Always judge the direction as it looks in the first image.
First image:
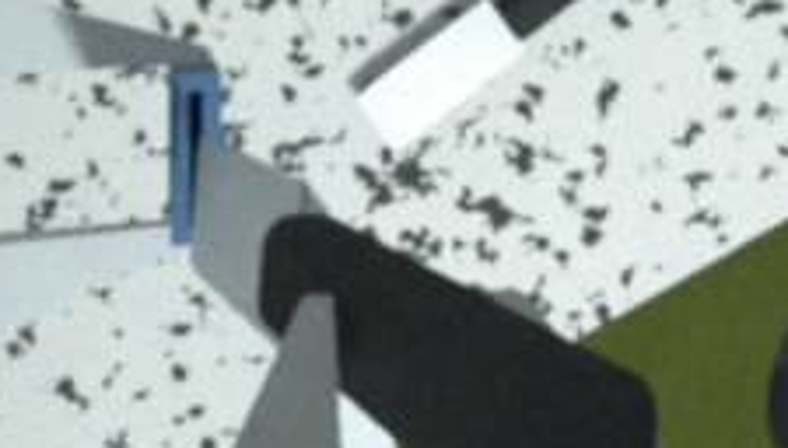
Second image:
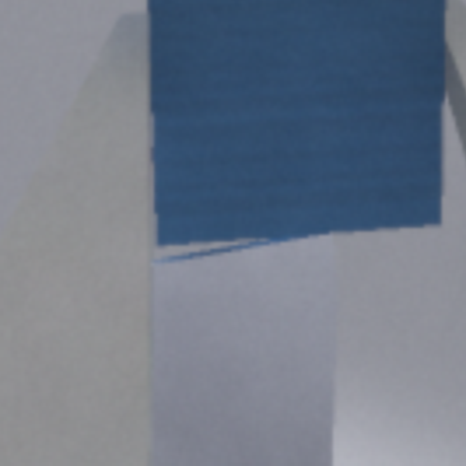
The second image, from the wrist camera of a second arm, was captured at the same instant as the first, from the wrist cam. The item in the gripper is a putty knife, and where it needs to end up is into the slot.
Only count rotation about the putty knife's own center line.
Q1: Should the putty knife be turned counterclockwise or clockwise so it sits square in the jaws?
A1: counterclockwise
